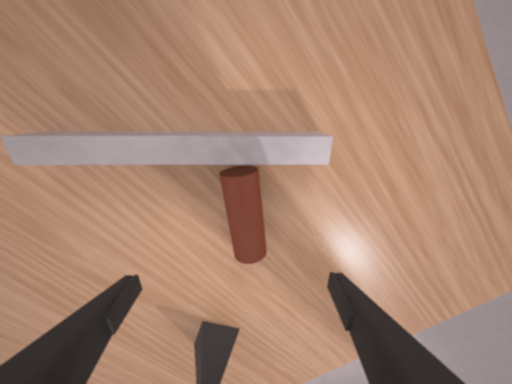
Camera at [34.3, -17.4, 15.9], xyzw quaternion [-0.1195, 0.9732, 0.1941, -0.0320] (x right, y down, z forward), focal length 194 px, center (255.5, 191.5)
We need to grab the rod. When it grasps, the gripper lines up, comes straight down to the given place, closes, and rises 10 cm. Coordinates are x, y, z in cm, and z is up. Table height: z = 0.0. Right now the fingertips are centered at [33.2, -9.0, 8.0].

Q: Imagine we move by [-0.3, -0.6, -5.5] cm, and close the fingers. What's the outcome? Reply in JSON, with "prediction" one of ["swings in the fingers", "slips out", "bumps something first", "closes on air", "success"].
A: {"prediction": "slips out"}

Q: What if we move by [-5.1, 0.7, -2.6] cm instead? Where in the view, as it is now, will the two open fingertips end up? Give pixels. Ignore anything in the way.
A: [235, 271] and [378, 269]

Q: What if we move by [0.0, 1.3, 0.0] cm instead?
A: [140, 298] and [318, 296]
